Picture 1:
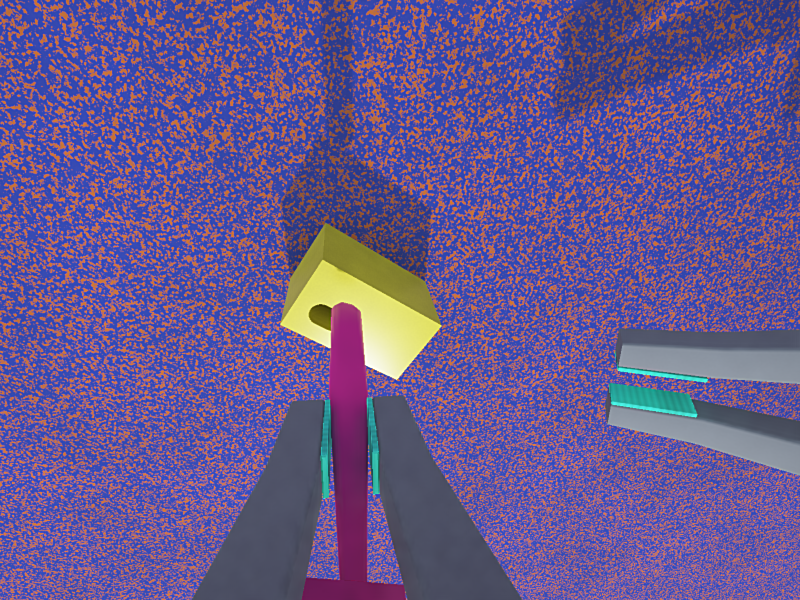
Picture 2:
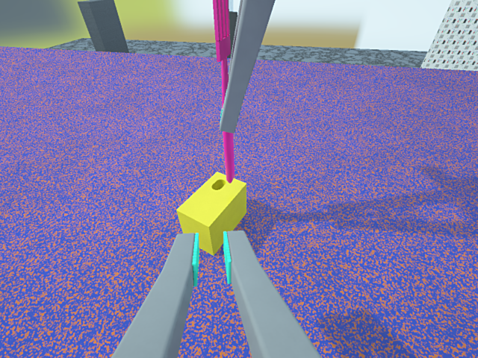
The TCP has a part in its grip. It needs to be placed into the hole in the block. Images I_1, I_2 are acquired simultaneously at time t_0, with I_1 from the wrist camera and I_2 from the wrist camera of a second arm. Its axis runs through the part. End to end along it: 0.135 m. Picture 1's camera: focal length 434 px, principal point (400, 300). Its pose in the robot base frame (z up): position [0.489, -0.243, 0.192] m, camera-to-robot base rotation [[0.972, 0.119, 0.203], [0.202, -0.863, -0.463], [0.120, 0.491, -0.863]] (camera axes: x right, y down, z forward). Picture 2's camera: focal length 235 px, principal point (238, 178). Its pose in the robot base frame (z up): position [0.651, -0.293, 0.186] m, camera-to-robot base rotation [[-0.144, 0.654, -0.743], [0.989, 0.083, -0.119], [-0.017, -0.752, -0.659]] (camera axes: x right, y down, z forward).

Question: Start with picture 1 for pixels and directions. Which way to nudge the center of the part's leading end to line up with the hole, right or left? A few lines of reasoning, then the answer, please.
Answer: Leading end at (346, 306), hole at (327, 317)
Gap along the axis ≈ 11.2 mm
Pushed straight in, it lands at (345, 292)
Its miss has a component of 18.5 px right
Scale that way ≈ 2.54 px/mm
Offset = 18.5 / 2.54 = 7.3 mm
=> left
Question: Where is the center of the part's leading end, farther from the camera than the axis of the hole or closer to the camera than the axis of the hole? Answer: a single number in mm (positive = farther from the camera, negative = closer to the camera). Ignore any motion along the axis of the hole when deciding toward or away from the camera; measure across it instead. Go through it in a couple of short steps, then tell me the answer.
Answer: Picture 1: leading end at (346, 306), hole at (327, 317)
Picture 2: leading end at (230, 180), hole at (218, 184)
Let g be the gap along the axis, d the offset away from picture 1's camera, and s the offset to the right in picture 1
s ≈ 7.3 mm
In picture 1 it looks -4.3 mm out along the axis: 0.53 g + 0.85 d - 0.03 s = -4.3
In picture 2 it looks 2.2 mm out along the axis: 0.74 g + 0.1 d - 0.67 s = 2.2
Solving: g = 11.2 mm, d = -11.8 mm
=> -11.8
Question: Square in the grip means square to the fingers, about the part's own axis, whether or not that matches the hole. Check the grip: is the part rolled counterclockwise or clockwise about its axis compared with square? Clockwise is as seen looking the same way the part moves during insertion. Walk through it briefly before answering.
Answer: Across its leading end, its midline runs from (337, 304) to (354, 309)
Square in the fingers, that would run from (337, 307) to (355, 306)
So it's rolled about 18° clockwise
=> clockwise
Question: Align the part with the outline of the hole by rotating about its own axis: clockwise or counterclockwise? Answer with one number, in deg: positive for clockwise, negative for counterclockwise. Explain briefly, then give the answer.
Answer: Across its leading end, its midline runs from (337, 304) to (354, 309)
Matched to the hole, that would run from (338, 302) to (353, 310)
So it's rolled about 15° counterclockwise
=> +15
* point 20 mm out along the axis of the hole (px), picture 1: (325, 346)
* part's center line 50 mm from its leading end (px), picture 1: (348, 400)
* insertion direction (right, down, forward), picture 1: [-0.12, -0.49, 0.86]
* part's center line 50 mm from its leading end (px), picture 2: (227, 128)
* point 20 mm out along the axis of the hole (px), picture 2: (217, 167)
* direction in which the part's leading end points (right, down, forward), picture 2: [0.02, 0.75, 0.66]
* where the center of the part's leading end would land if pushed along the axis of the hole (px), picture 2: (231, 190)
